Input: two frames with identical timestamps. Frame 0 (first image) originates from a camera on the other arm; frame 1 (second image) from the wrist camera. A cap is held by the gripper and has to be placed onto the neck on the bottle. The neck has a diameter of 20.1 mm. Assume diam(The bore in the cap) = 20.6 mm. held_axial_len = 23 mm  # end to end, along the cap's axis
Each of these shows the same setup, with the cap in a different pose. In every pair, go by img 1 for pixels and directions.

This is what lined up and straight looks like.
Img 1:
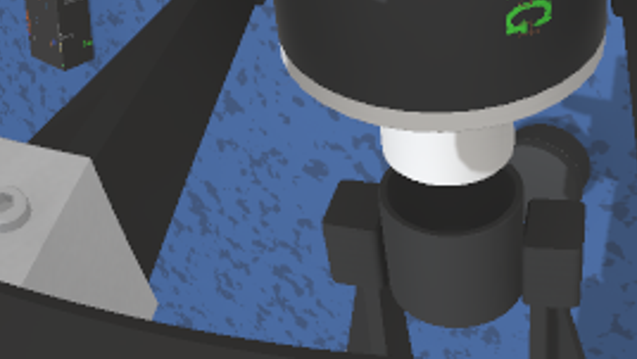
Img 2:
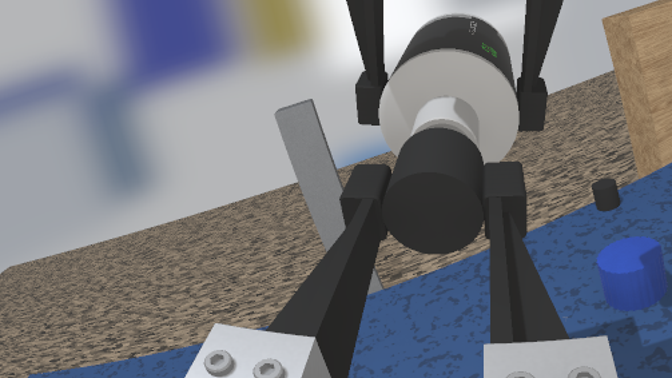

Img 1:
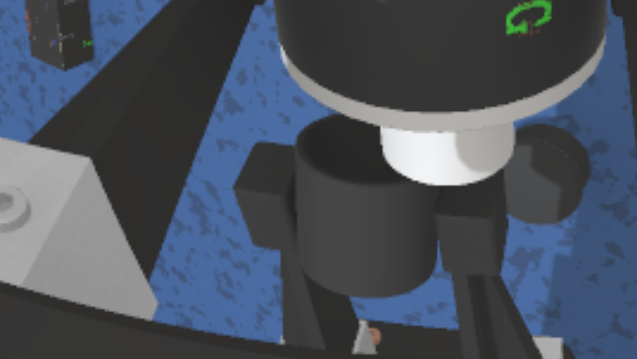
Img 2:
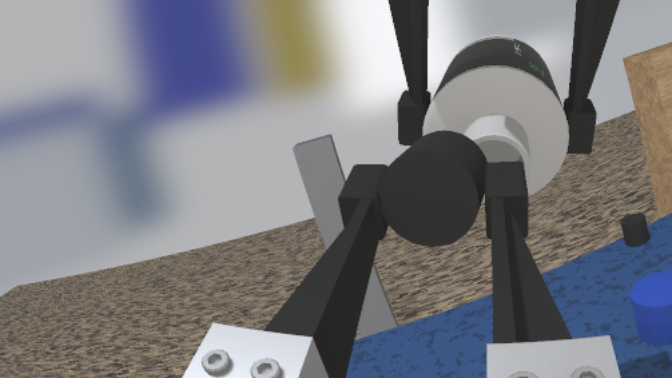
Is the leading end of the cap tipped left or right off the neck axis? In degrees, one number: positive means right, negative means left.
6

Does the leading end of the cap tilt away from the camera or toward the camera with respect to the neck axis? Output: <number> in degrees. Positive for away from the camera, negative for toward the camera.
8

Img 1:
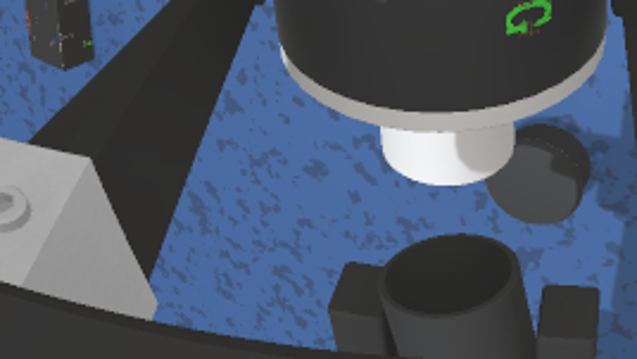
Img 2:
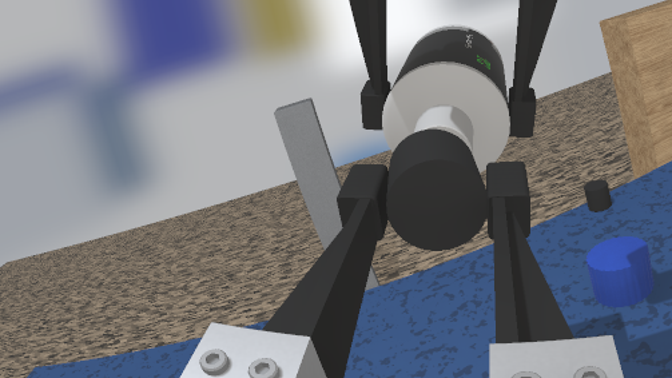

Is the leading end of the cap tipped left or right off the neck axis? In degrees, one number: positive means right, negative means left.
-7

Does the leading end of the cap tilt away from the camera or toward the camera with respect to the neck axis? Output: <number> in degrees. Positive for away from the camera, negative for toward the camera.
9

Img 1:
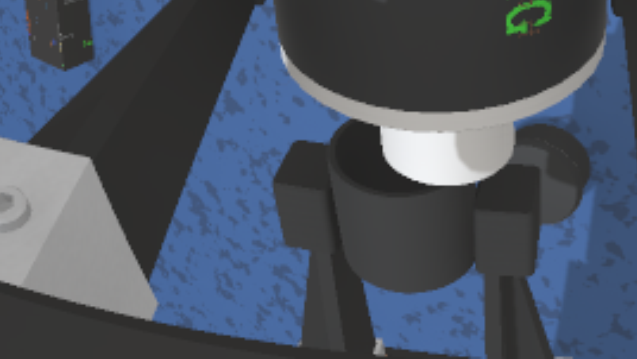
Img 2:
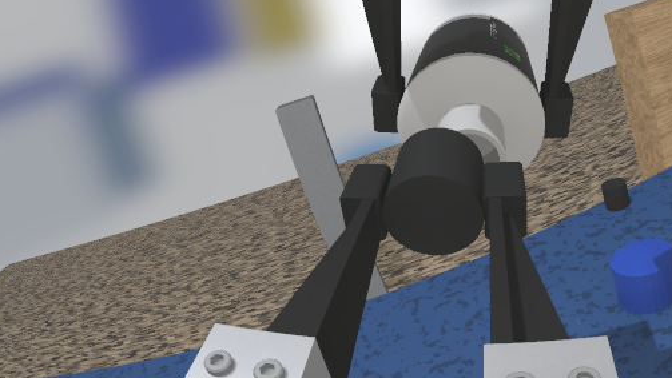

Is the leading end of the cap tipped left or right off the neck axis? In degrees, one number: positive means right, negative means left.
0

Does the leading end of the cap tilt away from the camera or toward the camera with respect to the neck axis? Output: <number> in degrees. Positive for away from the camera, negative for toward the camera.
-2
